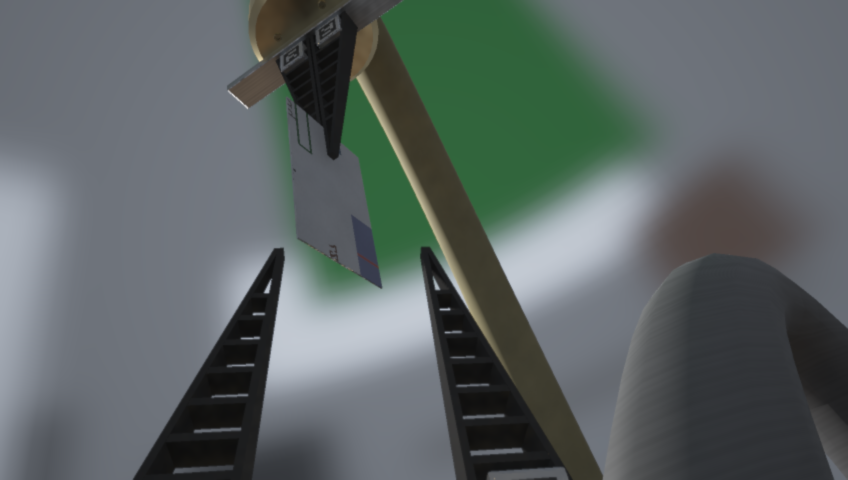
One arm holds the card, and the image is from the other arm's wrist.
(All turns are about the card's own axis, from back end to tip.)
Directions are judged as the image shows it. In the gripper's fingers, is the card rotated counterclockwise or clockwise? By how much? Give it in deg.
Counterclockwise, 3°
